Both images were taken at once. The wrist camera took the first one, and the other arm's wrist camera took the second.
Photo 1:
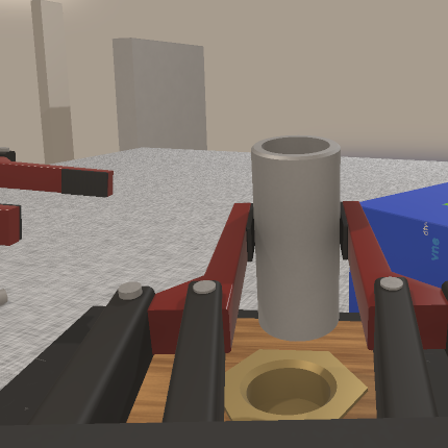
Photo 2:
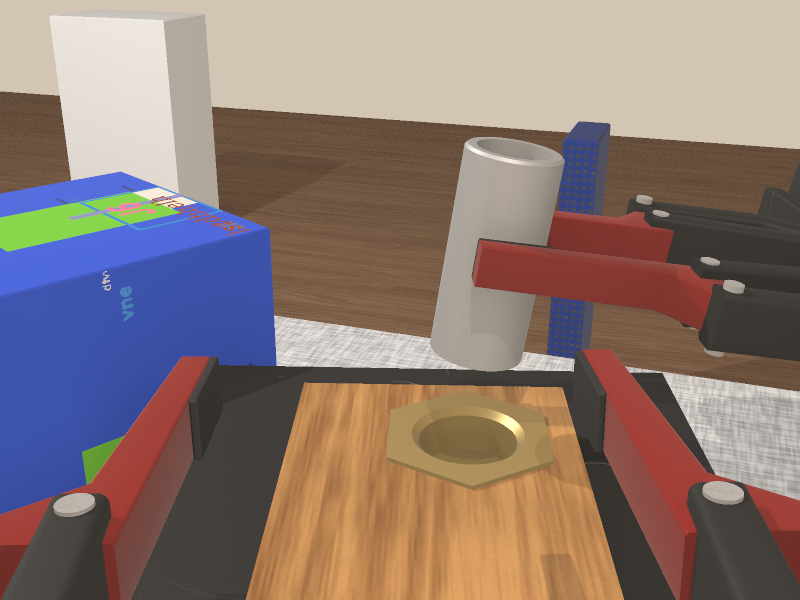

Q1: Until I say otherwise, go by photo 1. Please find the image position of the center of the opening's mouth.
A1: (288, 384)
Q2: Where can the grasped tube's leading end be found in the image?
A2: (298, 316)
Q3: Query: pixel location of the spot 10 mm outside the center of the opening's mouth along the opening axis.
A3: (288, 356)
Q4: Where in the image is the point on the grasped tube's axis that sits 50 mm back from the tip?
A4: (295, 163)
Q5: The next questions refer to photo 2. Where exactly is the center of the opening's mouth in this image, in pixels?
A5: (468, 433)
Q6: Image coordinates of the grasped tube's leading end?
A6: (475, 349)
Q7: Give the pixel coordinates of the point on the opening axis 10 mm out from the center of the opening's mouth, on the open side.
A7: (469, 401)
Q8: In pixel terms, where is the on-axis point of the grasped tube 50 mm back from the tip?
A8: (511, 170)
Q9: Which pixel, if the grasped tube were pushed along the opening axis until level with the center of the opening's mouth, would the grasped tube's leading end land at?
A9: (472, 427)
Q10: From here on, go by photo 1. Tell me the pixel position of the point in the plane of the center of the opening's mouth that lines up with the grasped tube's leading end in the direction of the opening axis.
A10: (299, 387)
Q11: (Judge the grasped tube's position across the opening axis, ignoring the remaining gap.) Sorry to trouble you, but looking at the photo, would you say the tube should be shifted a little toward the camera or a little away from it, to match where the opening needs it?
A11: away
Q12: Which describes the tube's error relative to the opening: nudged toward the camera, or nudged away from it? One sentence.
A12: It's nudged toward the camera.
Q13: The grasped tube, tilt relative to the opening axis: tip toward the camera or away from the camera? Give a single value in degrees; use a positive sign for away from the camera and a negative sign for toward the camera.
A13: 8
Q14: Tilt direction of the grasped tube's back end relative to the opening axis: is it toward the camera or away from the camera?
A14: Toward
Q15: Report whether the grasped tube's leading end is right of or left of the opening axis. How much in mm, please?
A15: Right, 3.4 mm
